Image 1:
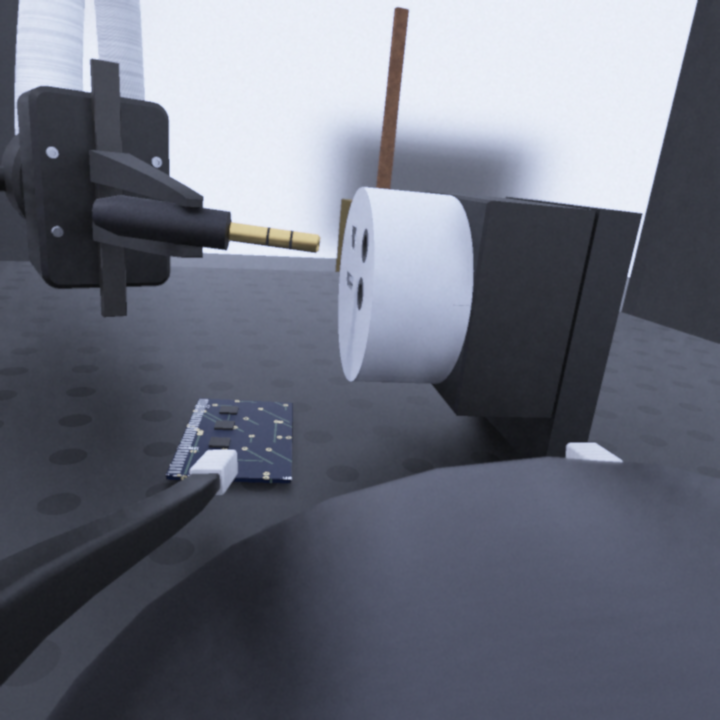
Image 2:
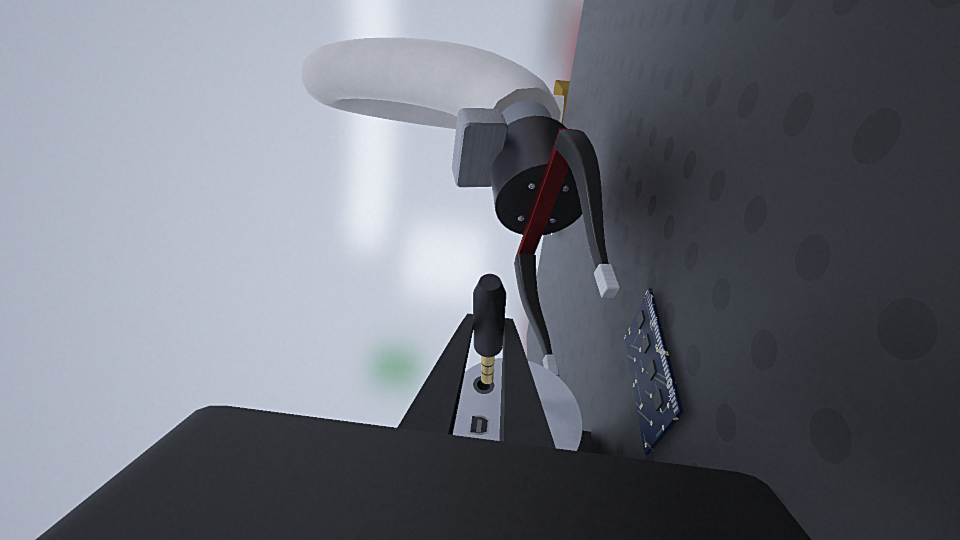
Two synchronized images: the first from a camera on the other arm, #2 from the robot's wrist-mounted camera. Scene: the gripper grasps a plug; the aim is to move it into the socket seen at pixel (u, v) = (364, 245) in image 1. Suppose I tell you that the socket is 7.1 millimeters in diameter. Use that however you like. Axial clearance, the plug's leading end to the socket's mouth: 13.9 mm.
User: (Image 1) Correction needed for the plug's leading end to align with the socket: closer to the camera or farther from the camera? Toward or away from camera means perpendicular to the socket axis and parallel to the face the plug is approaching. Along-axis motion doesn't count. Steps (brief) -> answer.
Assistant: Image 1: tip at (320, 244), socket at (364, 245)
Image 2: tip at (487, 379), socket at (483, 384)
Let g be the gap along the axis, d the offset away from image 1's camera, and s the offset downward in image 1
s ≈ 0.6 mm
In image 1 it looks 14.8 mm out along the axis: 0.98 g + 0.19 d = 14.8
In image 2 it looks 2.9 mm out along the axis: 0.57 g - 0.82 d + 0.1 s = 2.9
Solving: g = 13.9 mm, d = 6.2 mm
So: closer
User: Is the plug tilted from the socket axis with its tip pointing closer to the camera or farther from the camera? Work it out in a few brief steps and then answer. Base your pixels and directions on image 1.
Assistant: Tip at (320, 244)
50 mm back along its center line: (165, 222)
If it were straight, that would be at (161, 232)
The difference has a component of 2.6 px farther from the camera
At about 0.48 px/mm, that's 2.6 / 0.48 = 5.4 mm
Its rear end leans asin(5.4 / 50) = 6° that way, so its tip points closer to the camera
So: closer
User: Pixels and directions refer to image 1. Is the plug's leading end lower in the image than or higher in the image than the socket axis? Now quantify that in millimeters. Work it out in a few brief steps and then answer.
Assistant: Tip at (320, 244), socket at (364, 245)
Gap along the axis ≈ 13.9 mm
Pushed straight in, it lands at (361, 247)
Its miss has a component of 1.9 px down in the image
Scale that way ≈ 3.09 px/mm
Offset = 1.9 / 3.09 = 0.6 mm
So: 0.6 mm lower
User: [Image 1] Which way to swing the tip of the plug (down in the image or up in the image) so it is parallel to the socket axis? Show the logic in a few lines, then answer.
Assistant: Tip at (320, 244)
50 mm back along its center line: (165, 222)
If it were straight, that would be at (161, 232)
The difference has a component of 10.3 px up in the image
At about 3.22 px/mm, that's 10.3 / 3.22 = 3.2 mm
Its rear end leans asin(3.2 / 50) = 4° that way, so its tip points down in the image
So: up
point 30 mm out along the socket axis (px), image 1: (271, 238)
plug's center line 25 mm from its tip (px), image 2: (488, 351)
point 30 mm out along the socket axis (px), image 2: (488, 347)
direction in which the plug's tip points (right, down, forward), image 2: [0.00, 0.69, 0.73]
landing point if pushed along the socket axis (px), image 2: (485, 395)
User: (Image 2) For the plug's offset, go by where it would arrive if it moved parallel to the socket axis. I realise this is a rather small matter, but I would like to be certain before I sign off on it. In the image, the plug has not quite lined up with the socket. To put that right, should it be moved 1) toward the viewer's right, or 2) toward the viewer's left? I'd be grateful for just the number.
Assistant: 2
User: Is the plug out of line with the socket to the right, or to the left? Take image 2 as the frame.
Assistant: right
